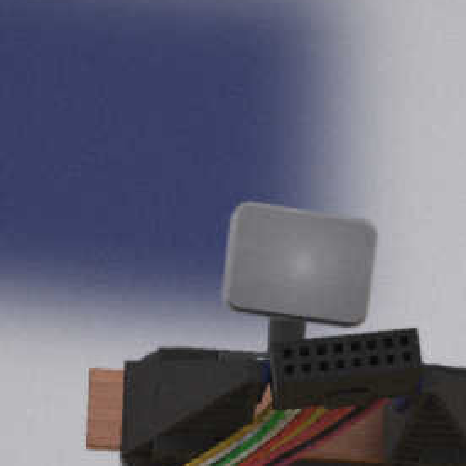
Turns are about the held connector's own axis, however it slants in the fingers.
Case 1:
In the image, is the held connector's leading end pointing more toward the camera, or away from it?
Toward
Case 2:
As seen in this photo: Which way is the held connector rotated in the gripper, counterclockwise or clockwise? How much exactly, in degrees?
8.6 deg counterclockwise
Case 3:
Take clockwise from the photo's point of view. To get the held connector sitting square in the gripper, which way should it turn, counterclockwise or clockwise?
Clockwise
